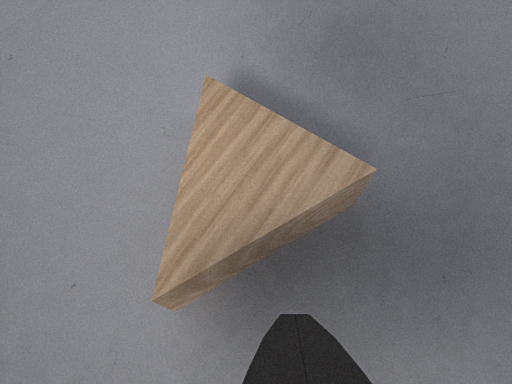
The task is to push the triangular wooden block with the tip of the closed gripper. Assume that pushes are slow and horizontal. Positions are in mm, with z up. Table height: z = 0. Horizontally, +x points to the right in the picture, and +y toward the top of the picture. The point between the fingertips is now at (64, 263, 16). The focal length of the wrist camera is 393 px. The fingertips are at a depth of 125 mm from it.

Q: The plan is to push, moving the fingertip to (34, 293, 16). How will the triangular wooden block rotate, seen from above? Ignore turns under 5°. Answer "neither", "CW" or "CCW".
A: CW
